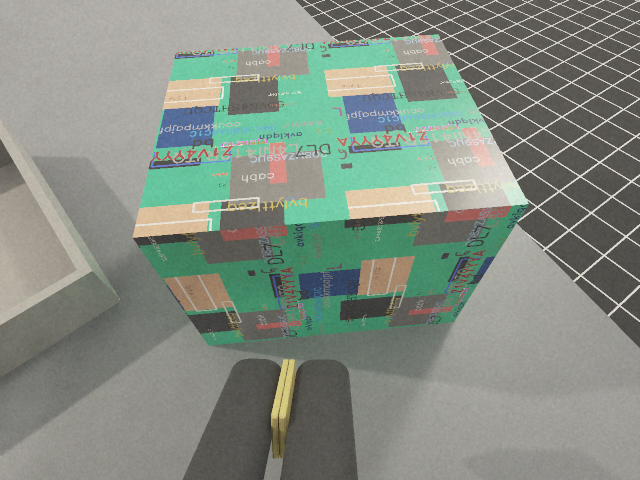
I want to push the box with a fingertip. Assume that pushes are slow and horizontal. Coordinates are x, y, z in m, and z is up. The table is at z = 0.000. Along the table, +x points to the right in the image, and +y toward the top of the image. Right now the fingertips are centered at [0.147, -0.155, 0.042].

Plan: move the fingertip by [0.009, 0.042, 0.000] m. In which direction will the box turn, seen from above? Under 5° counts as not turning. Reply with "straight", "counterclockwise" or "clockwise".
straight

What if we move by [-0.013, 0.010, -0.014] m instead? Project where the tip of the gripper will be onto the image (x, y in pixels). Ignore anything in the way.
[251, 358]

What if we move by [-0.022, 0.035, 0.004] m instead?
[218, 251]
